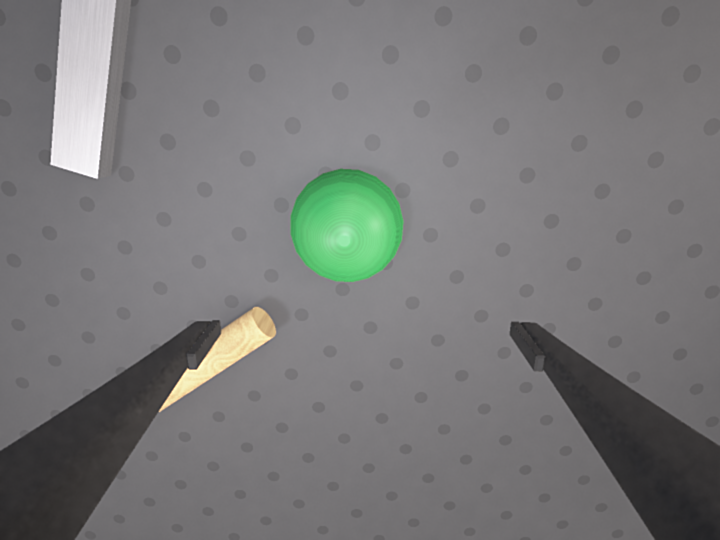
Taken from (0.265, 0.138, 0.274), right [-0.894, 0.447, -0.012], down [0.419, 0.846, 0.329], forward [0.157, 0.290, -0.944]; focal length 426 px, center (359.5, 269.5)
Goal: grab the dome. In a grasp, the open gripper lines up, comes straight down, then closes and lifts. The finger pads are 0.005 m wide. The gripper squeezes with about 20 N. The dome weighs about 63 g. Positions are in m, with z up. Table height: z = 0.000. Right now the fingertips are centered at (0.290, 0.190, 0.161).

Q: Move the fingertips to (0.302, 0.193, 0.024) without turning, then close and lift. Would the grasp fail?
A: Yes
